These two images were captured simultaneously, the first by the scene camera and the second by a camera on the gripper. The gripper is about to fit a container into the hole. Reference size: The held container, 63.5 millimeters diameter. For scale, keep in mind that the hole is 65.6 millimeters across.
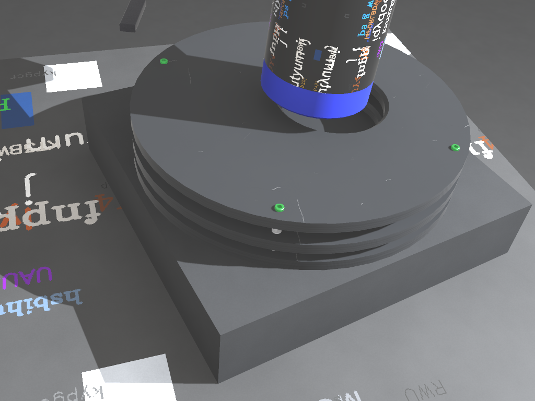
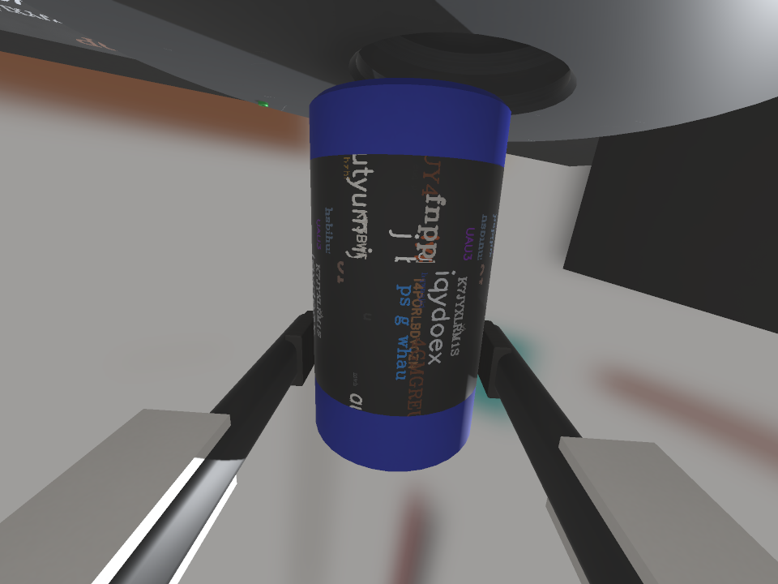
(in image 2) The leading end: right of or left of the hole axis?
left
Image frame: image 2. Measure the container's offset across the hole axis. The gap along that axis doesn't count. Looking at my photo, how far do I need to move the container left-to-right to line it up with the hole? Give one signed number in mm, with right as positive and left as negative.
+14.1 mm
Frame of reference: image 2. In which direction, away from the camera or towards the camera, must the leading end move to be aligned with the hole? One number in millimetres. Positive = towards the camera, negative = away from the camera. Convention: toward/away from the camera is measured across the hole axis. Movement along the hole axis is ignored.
-2.6
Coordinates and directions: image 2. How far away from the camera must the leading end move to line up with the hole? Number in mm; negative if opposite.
2.6
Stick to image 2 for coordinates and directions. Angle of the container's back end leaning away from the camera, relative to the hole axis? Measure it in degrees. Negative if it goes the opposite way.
0
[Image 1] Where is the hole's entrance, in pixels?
(331, 98)
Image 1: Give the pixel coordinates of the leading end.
(314, 90)
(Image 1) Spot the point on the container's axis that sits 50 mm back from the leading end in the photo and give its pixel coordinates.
(331, 9)
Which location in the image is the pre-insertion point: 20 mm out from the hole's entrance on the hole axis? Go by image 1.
(336, 69)
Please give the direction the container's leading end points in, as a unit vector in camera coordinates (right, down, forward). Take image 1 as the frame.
[-0.14, 0.75, 0.64]
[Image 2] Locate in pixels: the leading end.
(409, 111)
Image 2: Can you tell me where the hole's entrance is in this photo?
(456, 86)
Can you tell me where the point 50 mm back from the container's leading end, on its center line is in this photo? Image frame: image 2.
(401, 262)
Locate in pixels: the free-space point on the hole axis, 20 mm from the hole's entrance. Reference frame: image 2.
(445, 153)
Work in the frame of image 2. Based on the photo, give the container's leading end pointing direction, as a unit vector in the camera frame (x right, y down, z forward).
[0.04, -0.96, -0.27]
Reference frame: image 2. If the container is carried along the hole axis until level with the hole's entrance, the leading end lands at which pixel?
(413, 79)
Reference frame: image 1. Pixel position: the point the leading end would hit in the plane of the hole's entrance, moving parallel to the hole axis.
(311, 103)
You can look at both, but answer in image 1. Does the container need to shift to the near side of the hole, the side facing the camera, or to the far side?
far
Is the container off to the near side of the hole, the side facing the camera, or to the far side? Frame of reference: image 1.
near
